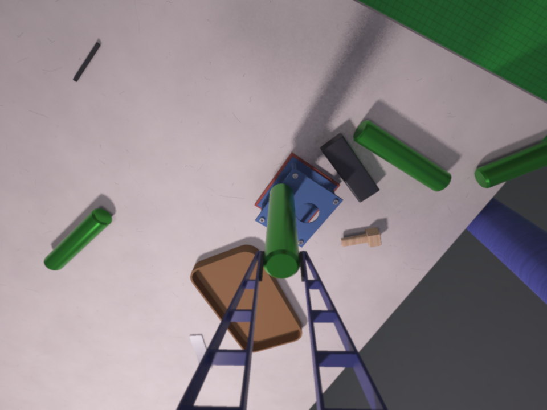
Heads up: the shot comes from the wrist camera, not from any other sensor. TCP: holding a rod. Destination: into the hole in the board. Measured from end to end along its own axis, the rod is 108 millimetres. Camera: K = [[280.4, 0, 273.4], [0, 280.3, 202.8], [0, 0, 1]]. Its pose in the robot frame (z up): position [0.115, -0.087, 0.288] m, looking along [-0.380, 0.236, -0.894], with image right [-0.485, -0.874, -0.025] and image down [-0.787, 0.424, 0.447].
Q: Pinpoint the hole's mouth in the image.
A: [307, 213]
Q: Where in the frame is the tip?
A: [281, 193]
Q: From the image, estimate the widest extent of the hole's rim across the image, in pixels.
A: 23 px
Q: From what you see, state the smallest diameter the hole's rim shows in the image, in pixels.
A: 20 px
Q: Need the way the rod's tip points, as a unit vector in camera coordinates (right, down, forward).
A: [0.02, -0.45, 0.89]
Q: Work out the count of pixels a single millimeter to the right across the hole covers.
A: 1.0
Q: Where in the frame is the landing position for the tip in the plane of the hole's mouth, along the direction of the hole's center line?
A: [281, 193]
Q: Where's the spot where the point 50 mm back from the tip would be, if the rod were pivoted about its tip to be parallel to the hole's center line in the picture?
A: [281, 219]
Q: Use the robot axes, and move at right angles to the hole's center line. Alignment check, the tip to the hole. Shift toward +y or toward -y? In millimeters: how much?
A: -y, 12.5 mm
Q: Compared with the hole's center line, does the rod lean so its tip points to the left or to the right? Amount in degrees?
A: 0 degrees
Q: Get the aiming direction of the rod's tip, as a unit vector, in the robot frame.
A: [0.00, 0.00, -1.00]
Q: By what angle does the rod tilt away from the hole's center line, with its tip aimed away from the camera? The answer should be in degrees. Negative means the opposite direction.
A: 0
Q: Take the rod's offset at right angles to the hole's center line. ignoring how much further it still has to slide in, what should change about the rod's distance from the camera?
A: make it farther
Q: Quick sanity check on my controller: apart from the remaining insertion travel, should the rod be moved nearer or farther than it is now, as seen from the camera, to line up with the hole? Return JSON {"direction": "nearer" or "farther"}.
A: {"direction": "farther"}
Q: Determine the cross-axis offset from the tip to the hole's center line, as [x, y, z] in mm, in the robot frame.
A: [-31.6, -12.5, 0.0]
